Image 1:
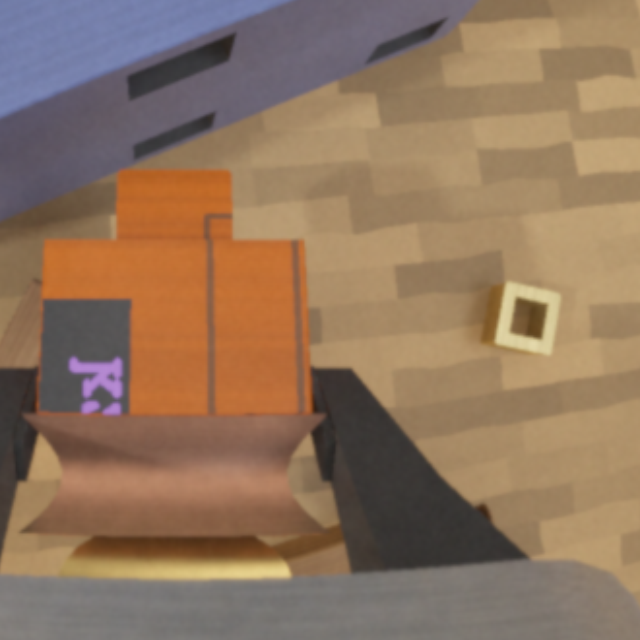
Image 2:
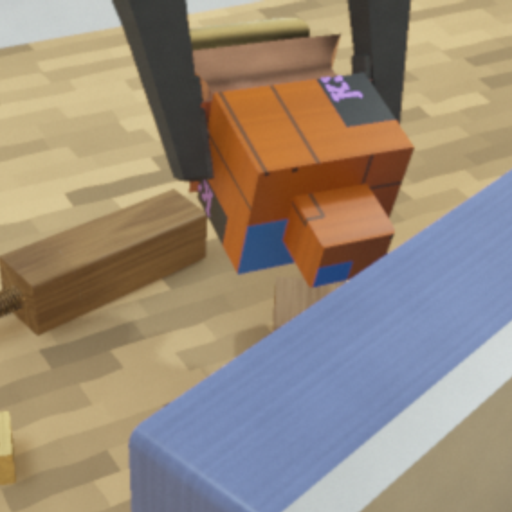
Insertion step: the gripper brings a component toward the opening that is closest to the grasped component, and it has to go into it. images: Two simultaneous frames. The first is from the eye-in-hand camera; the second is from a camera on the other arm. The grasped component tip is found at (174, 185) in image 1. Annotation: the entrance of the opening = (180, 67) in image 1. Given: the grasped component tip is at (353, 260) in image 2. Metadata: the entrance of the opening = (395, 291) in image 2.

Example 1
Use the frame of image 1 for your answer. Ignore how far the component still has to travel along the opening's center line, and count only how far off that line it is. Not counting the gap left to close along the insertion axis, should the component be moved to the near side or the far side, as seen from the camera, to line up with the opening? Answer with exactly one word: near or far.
near

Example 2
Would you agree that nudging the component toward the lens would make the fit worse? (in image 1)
No

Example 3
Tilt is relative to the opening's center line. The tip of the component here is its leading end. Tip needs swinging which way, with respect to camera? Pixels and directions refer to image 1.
Toward the camera.

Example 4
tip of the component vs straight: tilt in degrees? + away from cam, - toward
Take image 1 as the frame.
+16°

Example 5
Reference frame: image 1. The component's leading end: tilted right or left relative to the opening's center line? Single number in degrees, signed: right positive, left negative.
21

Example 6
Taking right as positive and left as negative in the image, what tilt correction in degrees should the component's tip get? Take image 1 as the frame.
-21°
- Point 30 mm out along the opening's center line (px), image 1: (245, 208)
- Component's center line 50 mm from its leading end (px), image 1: (174, 444)
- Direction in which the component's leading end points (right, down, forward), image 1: [0.00, -0.93, 0.38]
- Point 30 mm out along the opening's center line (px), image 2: (299, 237)
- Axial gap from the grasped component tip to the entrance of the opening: 19.6 mm
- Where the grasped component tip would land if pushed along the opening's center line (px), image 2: (414, 295)
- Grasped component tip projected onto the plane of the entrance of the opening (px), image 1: (135, 96)
